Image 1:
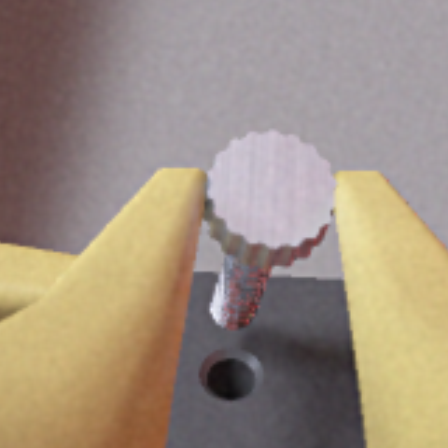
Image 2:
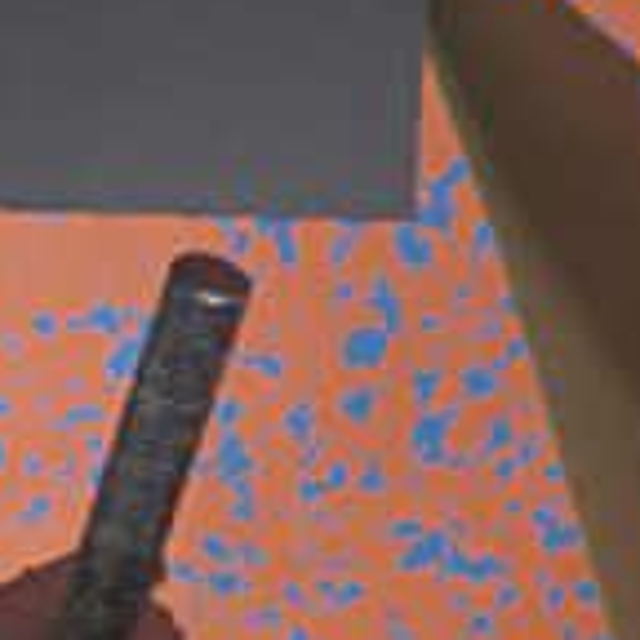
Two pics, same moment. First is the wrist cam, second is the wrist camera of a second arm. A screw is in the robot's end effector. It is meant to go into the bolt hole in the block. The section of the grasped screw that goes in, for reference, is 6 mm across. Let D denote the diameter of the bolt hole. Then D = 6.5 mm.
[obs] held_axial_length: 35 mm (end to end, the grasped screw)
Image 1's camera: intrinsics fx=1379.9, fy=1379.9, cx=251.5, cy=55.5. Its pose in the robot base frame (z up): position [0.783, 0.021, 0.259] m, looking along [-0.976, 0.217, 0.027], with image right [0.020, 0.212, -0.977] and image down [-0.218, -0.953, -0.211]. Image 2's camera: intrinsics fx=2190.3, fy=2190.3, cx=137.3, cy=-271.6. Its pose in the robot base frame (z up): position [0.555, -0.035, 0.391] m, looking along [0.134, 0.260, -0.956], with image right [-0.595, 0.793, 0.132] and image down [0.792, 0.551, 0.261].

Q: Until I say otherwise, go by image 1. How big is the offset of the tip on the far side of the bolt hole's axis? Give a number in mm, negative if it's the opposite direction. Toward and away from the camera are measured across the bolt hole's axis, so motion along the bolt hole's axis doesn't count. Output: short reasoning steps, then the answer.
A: Image 1: tip at (233, 309), bolt hole at (231, 374)
Image 2: tip at (213, 273), bolt hole at (147, 160)
Let g be the gap along the axis, d the offset away from image 1's camera, and s the offset to the right in image 1
s ≈ -0.4 mm
In image 1 it looks 8.3 mm out along the axis: 0.57 g + 0.82 d = 8.3
In image 2 it looks 7.4 mm out along the axis: 0.93 g - 0.02 d - 0.37 s = 7.4
Solving: g = 7.9 mm, d = 4.6 mm
=> 4.6
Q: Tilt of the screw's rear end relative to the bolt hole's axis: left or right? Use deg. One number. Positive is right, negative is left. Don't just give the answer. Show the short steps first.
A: Tip at (233, 309)
30 mm back along its center line: (266, 207)
If it were straight, that would be at (245, 149)
The difference has a component of 24.9 px right
At about 8.8 px/mm, that's 24.9 / 8.8 = 2.8 mm
Its rear end leans asin(2.8 / 30) = 5° that way, so its tip points left
=> 5
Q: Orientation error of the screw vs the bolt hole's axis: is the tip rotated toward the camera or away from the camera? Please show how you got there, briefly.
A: Tip at (233, 309)
30 mm back along its center line: (266, 207)
If it were straight, that would be at (245, 149)
The difference has a component of 49.4 px toward the camera
At about 6.49 px/mm, that's 49.4 / 6.49 = 7.6 mm
Its rear end leans asin(7.6 / 30) = 15° that way, so its tip points away from the camera
=> Away
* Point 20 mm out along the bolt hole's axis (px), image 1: (239, 279)
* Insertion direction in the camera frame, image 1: [-0.06, 0.74, 0.67]
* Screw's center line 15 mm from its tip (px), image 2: (150, 459)
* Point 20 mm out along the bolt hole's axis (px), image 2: (139, 436)
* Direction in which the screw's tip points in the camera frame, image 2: [0.28, -0.92, -0.26]
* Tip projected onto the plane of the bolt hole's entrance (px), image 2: (216, 164)
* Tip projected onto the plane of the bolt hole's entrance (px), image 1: (230, 345)
